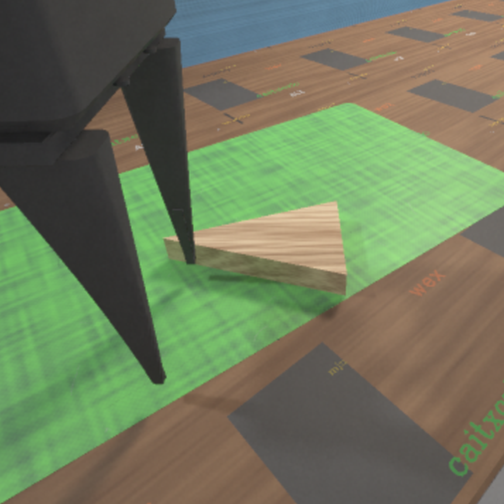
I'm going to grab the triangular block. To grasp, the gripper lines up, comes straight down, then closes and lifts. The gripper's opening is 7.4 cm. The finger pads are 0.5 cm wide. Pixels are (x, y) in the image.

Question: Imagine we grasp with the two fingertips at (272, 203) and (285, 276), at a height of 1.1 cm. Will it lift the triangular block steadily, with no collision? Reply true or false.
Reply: true
